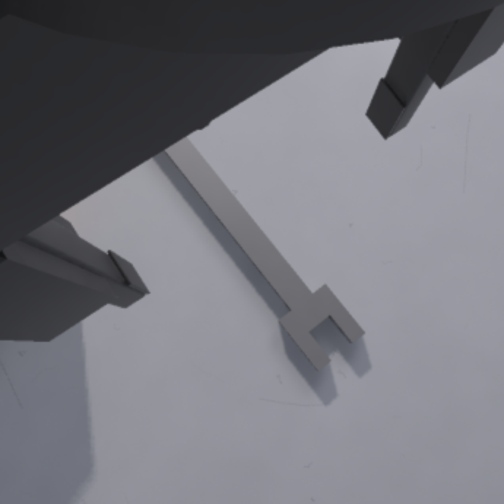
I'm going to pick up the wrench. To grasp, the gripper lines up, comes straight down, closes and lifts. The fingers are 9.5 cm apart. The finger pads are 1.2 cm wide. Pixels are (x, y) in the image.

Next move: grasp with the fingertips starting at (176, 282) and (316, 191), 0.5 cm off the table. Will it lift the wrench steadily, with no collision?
Yes.
